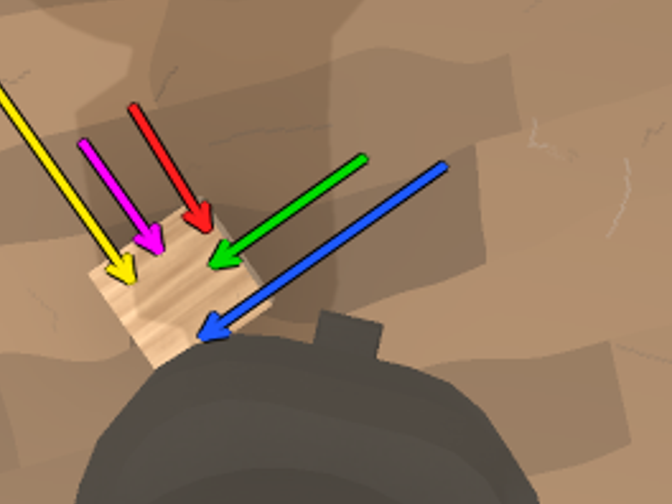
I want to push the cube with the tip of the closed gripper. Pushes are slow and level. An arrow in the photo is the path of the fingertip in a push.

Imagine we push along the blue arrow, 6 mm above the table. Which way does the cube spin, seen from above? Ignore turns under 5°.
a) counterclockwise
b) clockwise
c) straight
b
